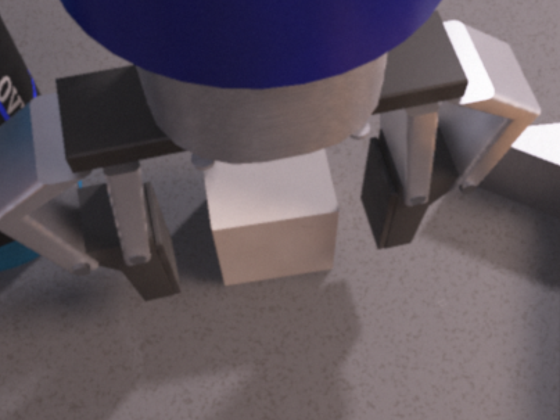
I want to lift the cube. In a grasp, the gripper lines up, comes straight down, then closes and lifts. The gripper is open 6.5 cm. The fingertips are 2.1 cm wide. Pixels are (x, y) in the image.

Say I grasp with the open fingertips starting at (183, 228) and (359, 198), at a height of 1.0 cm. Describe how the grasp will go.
It's held firmly, and lifts cleanly.
